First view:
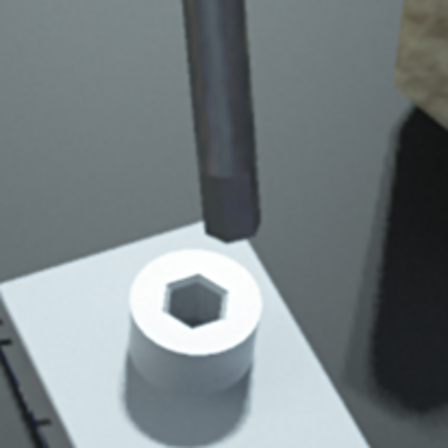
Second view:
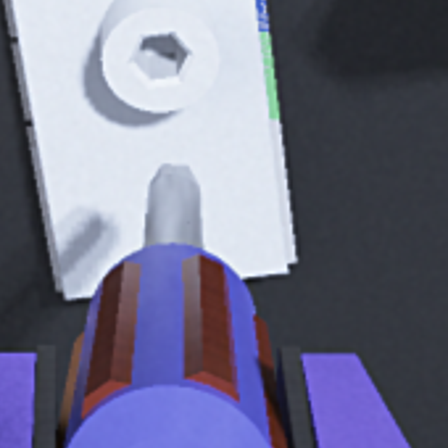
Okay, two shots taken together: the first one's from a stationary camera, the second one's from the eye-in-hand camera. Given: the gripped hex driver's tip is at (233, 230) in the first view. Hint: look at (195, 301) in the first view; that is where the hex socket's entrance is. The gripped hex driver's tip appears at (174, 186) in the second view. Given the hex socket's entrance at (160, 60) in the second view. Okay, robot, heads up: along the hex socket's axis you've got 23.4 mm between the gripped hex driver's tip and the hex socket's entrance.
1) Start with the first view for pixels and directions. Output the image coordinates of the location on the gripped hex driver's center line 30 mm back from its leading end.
(214, 13)
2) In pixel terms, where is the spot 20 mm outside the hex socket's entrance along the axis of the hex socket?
(205, 205)
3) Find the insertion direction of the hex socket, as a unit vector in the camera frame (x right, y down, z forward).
[0.01, 0.60, 0.80]
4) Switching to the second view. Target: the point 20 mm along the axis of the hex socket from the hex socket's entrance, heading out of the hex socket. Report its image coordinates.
(166, 126)
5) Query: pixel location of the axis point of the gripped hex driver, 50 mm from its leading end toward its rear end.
(172, 273)
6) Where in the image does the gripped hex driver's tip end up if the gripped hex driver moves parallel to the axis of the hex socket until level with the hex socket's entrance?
(167, 104)
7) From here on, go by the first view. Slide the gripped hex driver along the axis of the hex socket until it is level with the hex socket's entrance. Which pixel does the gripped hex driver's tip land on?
(219, 343)
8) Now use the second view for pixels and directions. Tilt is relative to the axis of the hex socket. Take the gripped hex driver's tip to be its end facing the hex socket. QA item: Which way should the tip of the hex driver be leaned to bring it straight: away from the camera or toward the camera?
The tip should be leaned 20° toward the camera.
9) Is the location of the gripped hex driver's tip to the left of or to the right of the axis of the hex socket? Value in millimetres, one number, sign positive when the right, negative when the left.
0.5
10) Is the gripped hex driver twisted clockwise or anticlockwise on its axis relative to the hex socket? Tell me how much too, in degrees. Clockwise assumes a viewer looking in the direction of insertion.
Clockwise, 9 degrees
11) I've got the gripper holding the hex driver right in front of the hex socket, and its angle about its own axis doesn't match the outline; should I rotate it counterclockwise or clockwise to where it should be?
Rotate it 9° counterclockwise.
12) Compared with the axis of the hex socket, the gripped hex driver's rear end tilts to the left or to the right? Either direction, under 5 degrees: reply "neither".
neither
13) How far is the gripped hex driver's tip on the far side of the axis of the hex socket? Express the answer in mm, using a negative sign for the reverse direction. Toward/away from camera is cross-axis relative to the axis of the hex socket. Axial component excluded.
7.6
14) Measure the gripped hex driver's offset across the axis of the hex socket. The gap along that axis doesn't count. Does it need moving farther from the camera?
No.
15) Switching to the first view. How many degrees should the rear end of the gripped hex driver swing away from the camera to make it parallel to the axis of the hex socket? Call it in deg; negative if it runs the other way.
-17
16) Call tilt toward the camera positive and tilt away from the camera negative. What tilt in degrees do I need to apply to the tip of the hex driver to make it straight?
-17°
